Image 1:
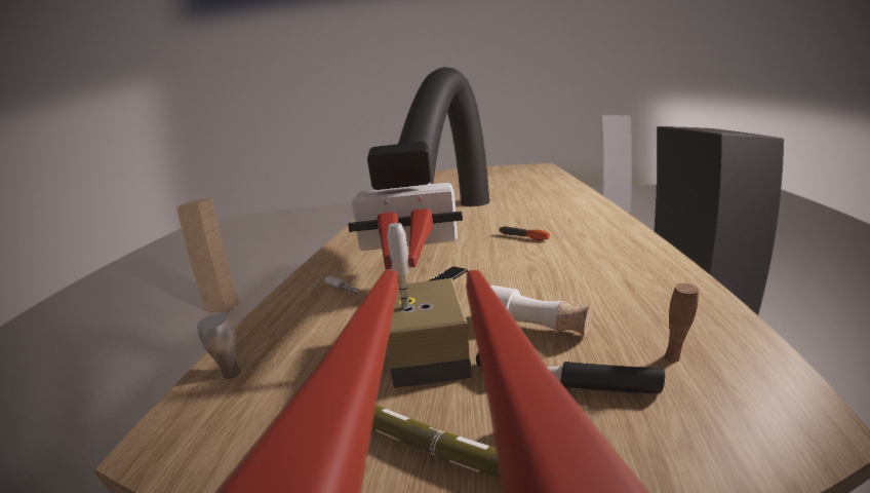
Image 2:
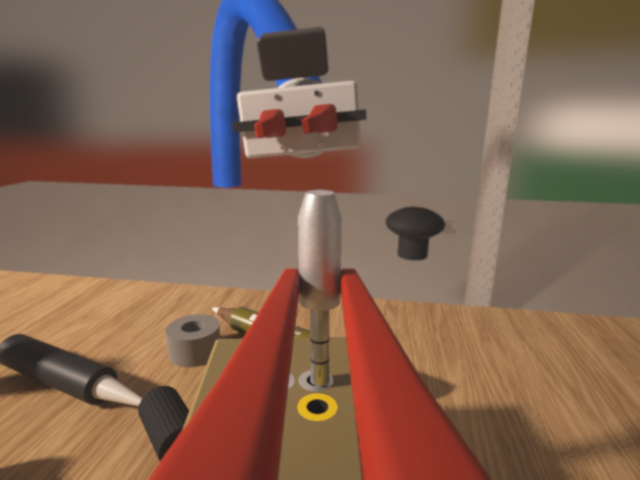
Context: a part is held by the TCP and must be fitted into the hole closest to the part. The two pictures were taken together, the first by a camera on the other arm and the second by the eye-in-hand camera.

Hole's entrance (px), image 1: (407,308)
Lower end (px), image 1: (406,308)
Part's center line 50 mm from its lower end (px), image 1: (397,244)
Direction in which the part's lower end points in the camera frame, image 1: [0.09, 0.94, 0.31]
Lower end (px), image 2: (319,382)
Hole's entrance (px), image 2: (315,380)
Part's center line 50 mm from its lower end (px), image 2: (319,240)
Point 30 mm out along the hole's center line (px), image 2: (316,299)
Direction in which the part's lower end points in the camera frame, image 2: [0.00, 0.95, 0.30]
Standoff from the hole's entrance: 0 mm
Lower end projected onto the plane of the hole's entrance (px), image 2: (319,382)
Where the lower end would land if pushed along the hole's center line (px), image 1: (406,308)

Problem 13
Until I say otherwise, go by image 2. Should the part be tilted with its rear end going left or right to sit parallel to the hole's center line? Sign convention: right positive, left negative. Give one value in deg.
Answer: 0.5

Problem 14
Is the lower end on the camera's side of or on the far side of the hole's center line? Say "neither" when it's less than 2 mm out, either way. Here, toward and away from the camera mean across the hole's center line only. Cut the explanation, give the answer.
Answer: neither

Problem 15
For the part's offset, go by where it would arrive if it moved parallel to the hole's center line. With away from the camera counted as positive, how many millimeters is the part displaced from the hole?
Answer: -1 mm
